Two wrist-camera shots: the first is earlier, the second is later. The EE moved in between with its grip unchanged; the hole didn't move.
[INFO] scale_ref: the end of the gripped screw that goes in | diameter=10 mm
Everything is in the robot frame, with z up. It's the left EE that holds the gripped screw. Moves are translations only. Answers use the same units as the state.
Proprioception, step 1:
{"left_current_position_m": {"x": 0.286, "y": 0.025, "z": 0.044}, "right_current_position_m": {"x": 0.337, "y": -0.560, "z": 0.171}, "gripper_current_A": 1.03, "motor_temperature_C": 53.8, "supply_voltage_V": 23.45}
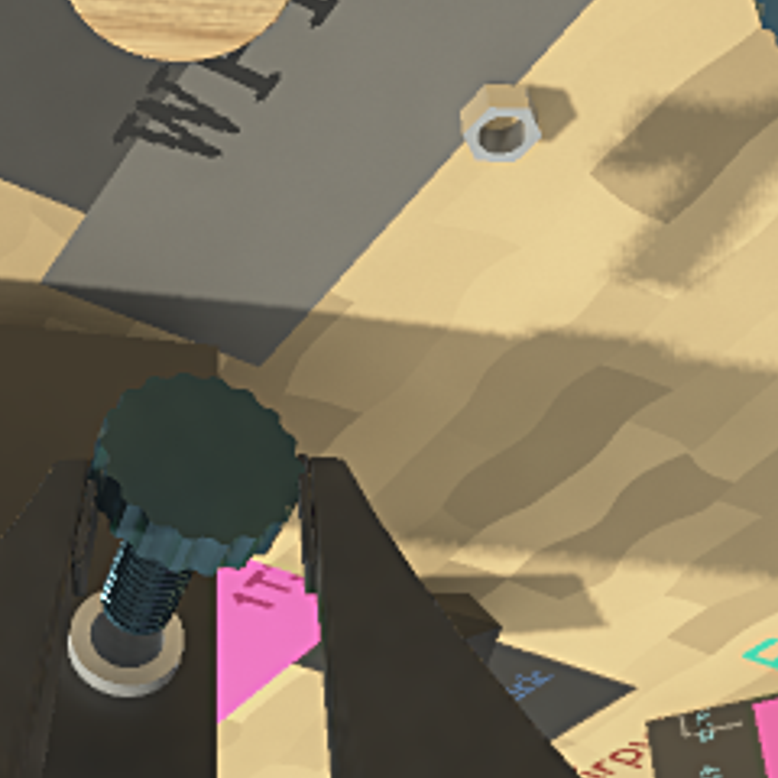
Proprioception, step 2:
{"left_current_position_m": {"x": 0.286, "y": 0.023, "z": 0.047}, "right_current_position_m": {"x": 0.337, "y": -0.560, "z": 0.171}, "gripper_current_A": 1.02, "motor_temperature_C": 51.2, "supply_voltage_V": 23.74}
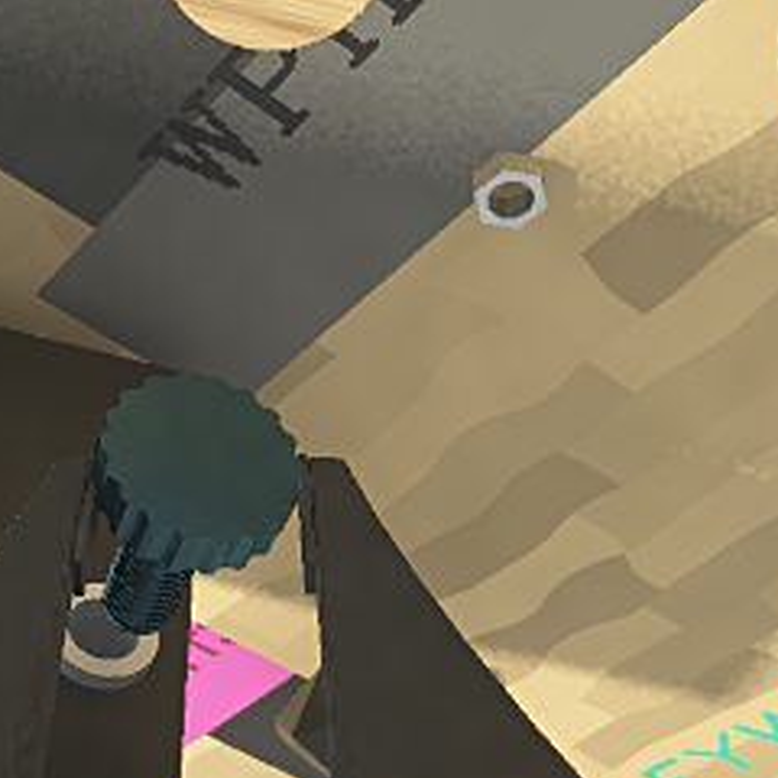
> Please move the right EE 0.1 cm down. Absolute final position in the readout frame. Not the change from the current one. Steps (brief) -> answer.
Now at {"x": 0.337, "y": -0.560, "z": 0.171}
Move by {"x": 0.000, "y": 0.000, "z": -0.001}
x: 0.337 + 0.000 = 0.337
y: -0.560 + 0.000 = -0.560
z: 0.171 - 0.001 = 0.170
Final answer: {"x": 0.337, "y": -0.560, "z": 0.170}
